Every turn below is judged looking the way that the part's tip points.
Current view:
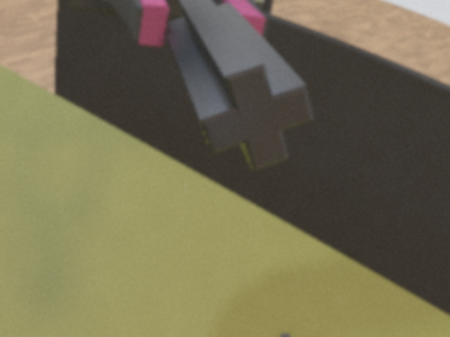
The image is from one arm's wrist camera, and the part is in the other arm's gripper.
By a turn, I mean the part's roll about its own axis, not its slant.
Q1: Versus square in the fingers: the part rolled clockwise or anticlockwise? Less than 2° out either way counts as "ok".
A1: clockwise

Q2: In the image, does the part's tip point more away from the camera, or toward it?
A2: toward
